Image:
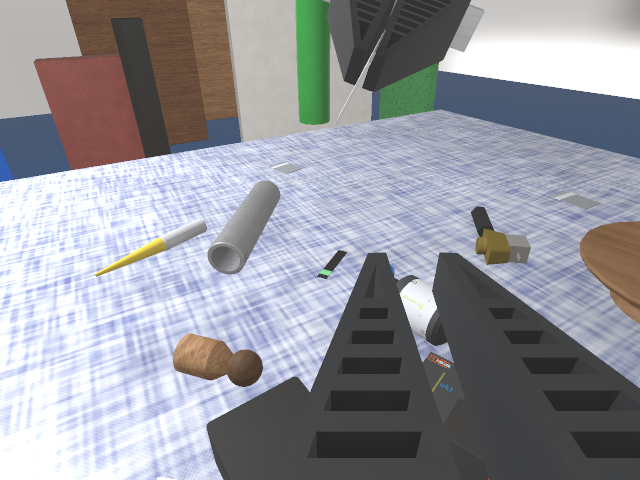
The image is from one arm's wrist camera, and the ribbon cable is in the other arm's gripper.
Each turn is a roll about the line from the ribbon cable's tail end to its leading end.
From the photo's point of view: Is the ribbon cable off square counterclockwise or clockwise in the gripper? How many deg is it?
10.2 deg clockwise
